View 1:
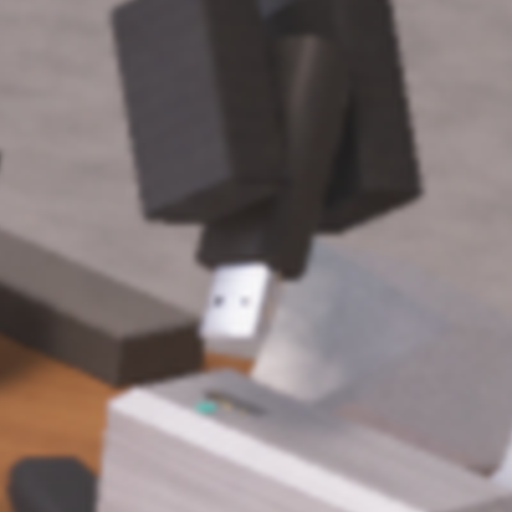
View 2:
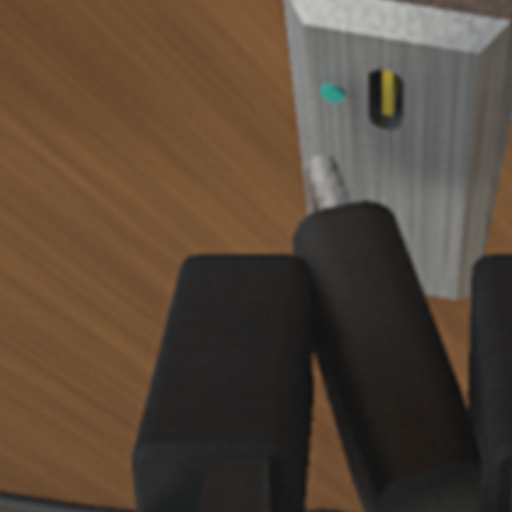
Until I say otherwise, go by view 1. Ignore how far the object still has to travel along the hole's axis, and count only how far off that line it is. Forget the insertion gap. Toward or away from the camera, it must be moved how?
Away from the camera

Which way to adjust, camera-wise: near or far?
Far.

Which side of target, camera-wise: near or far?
Near.

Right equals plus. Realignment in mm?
1 mm

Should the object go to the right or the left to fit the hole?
It should go to the right.

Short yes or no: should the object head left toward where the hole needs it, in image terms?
No

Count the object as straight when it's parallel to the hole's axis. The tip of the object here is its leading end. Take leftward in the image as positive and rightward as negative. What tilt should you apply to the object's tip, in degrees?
-7.0°

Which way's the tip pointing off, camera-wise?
Toward the camera.
